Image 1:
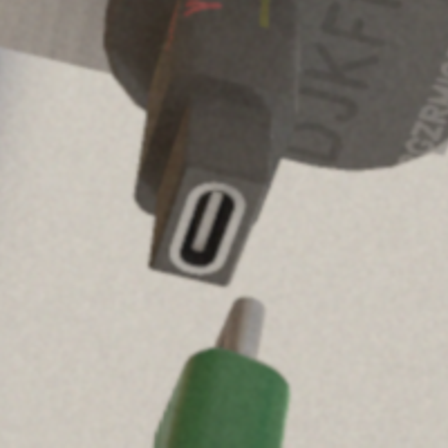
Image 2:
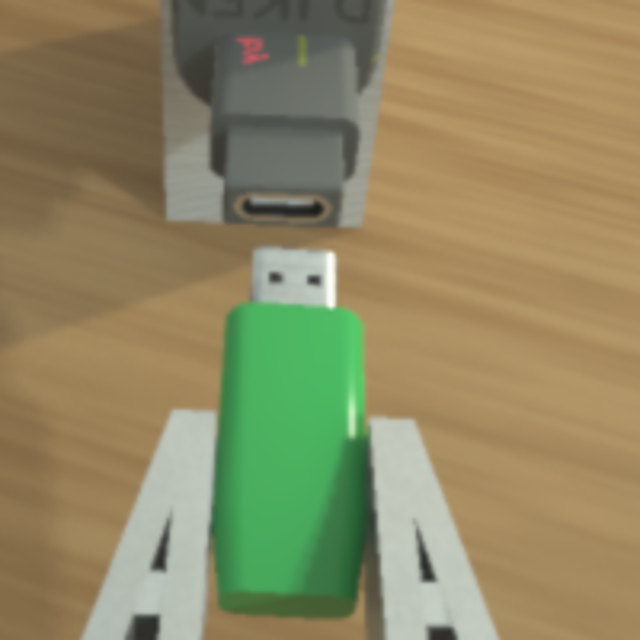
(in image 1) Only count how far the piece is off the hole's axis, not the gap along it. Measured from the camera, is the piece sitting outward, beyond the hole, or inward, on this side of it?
Outward

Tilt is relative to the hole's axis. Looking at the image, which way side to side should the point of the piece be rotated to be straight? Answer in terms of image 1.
Left

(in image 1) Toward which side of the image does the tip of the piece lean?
Right

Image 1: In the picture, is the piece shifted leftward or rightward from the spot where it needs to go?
It's shifted rightward.

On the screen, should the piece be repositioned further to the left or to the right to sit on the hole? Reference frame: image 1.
It should be repositioned further to the left.
